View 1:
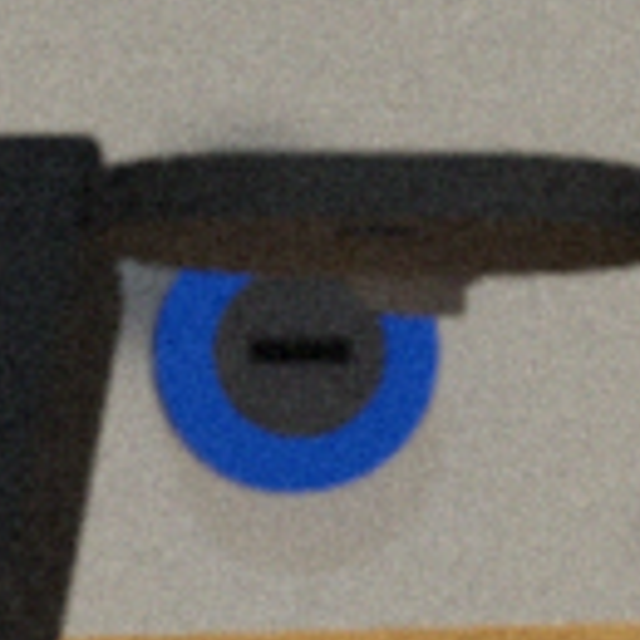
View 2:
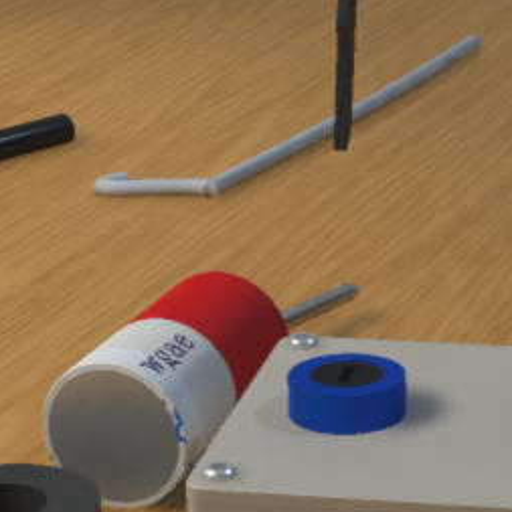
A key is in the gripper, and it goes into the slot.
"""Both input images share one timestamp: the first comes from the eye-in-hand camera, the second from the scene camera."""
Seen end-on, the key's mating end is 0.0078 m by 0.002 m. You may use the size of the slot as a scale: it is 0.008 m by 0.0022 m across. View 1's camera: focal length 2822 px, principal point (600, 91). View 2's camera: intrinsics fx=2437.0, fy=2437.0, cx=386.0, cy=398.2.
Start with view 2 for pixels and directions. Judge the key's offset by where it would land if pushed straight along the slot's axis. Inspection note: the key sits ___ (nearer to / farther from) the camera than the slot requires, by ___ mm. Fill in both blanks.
Nearer to, 3.4 mm
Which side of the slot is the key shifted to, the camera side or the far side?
The camera side, 3.4 mm.
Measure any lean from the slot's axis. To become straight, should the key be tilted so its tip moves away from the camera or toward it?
It should be tilted so its tip moves away from the camera.
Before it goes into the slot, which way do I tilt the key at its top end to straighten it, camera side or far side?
Camera side
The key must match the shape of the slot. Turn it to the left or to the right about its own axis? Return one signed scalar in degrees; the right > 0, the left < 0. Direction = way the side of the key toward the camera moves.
1
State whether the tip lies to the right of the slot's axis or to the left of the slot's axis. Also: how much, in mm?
Left, 0.1 mm
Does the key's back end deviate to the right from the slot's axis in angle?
Yes
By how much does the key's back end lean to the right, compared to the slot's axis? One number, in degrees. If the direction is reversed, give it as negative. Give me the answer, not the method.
4
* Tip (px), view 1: (439, 303)
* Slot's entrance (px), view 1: (300, 350)
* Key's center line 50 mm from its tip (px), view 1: (378, 207)
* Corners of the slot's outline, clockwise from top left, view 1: (249, 336), (351, 336), (351, 364), (249, 364)
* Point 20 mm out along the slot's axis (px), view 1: (335, 335)
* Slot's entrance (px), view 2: (346, 374)
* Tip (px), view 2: (340, 150)
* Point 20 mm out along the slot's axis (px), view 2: (344, 273)
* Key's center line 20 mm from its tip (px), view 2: (345, 38)
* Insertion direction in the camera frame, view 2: [0.02, 0.93, 0.37]
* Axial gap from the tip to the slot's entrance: 44.4 mm
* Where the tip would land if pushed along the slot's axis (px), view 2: (346, 380)
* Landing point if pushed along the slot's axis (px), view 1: (343, 342)
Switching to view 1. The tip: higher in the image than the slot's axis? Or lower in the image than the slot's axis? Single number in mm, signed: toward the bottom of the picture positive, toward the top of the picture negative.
-0.6
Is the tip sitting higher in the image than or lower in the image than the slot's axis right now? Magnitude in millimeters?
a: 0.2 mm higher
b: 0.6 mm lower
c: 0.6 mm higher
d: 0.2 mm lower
c
